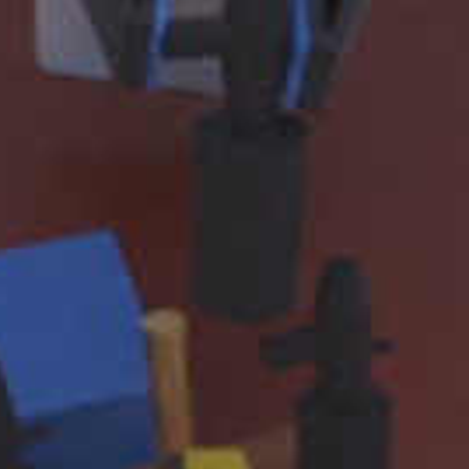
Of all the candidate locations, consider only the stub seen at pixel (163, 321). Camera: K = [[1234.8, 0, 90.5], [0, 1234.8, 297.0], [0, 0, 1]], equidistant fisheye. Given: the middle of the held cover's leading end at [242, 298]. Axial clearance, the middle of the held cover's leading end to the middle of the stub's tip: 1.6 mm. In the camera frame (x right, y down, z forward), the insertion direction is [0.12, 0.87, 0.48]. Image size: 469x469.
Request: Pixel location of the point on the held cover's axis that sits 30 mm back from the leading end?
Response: [253, 84]
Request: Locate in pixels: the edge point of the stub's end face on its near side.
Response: [163, 332]
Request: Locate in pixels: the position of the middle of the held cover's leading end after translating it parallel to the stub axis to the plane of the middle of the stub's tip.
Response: [243, 309]
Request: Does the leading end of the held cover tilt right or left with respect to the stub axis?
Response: Left
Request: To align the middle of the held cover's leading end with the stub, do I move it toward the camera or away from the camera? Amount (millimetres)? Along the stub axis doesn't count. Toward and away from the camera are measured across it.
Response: Toward, 1.4 mm
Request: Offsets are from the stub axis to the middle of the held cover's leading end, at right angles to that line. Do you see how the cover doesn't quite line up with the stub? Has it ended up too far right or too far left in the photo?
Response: It's ended up too far right.
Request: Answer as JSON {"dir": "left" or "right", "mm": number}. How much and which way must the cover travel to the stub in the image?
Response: {"dir": "left", "mm": 10.8}
